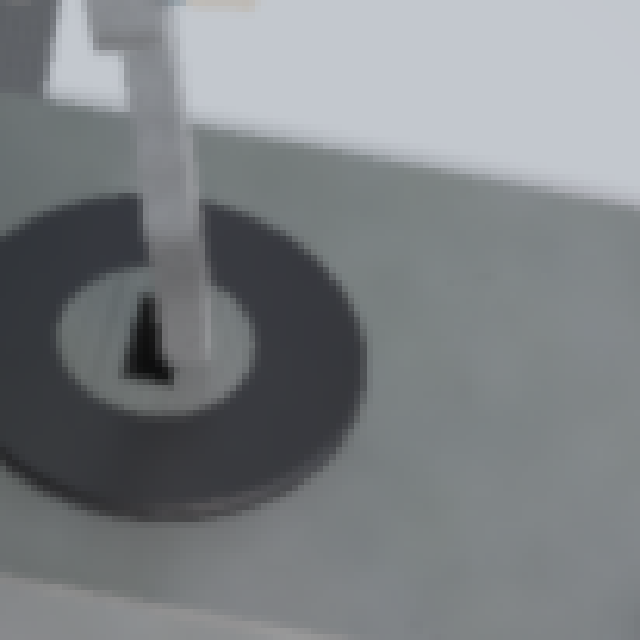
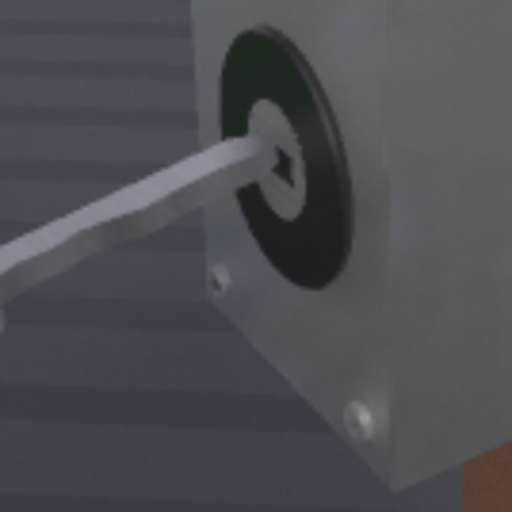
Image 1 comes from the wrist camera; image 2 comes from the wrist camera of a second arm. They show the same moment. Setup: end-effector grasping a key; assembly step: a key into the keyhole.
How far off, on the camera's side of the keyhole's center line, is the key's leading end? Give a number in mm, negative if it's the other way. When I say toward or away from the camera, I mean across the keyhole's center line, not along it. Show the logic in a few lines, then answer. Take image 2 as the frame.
Image 2: leading end at (271, 147), keyhole at (276, 159)
Image 1: leading end at (190, 352), keyhole at (156, 339)
Let g be the gap along the axis, d the offset away from image 2's camera, and s the offset downward in image 2
s ≈ -1.4 mm
In image 2 it looks 0.1 mm out along the axis: 0.92 g + 0.39 d = 0.1
In image 1 it looks -0.6 mm out along the axis: 0.67 g + 0.69 d - 0.29 s = -0.6
Solving: g = 1.2 mm, d = -2.7 mm
Answer: 2.7
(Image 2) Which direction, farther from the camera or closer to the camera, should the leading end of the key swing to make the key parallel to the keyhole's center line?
Farther
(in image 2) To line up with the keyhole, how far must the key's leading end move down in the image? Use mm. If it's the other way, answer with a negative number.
1.4
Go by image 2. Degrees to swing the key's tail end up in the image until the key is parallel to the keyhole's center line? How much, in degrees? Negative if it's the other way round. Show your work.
Leading end at (271, 147)
20 mm back along its center line: (94, 232)
If it were straight, that would be at (86, 200)
The difference has a component of 33.2 px down in the image
At about 10.34 px/mm, that's 33.2 / 10.34 = 3.2 mm
Its tail end leans asin(3.2 / 20) = 9° that way, so its leading end points up in the image
Answer: 9
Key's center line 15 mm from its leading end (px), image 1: (168, 190)
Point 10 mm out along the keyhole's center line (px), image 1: (167, 235)
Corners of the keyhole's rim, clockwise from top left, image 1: (140, 293), (192, 302), (172, 387), (119, 378)
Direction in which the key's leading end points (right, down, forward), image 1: [0.10, 0.60, 0.80]
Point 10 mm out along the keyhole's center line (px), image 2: (188, 185)
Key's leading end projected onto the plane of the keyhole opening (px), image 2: (282, 143)
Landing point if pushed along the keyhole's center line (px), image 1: (189, 365)
